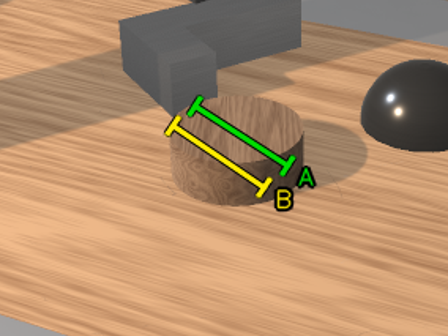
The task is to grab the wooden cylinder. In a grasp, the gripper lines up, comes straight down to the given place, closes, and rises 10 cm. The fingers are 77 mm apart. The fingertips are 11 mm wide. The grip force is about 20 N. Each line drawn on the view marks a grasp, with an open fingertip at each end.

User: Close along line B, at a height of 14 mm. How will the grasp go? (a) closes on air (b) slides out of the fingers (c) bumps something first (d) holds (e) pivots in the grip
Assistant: d
